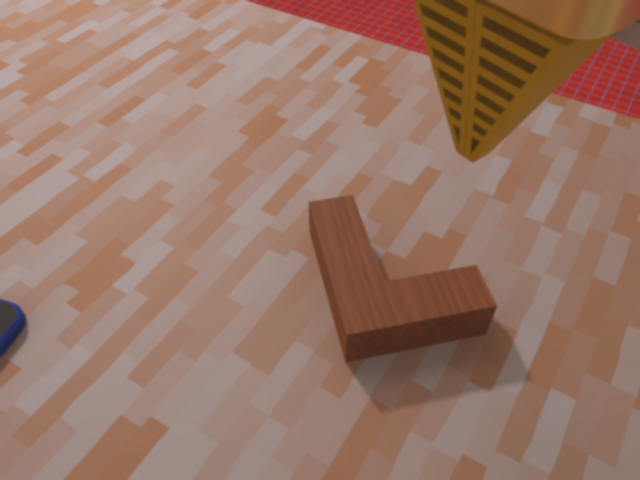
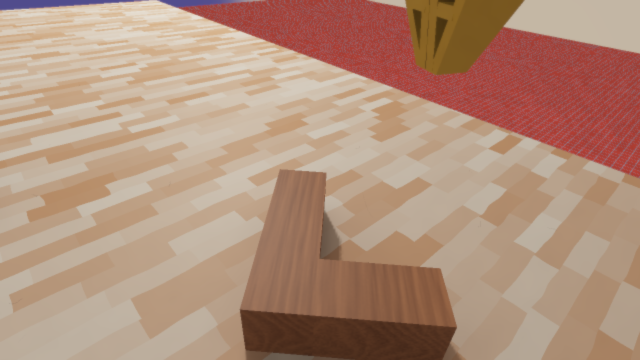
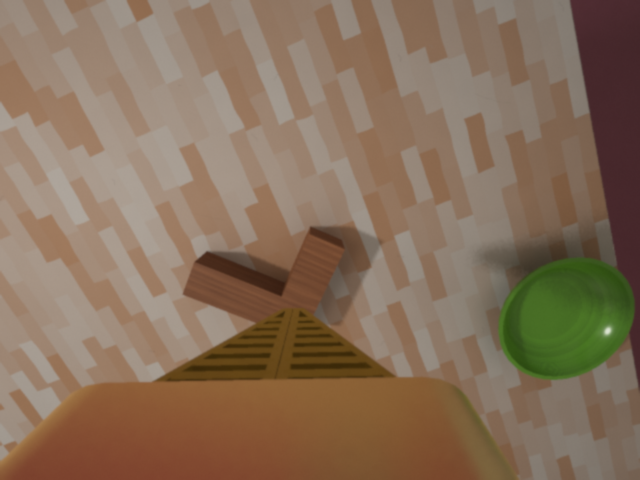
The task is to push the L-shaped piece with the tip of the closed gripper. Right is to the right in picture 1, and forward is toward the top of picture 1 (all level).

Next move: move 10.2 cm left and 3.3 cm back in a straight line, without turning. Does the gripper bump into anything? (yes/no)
no
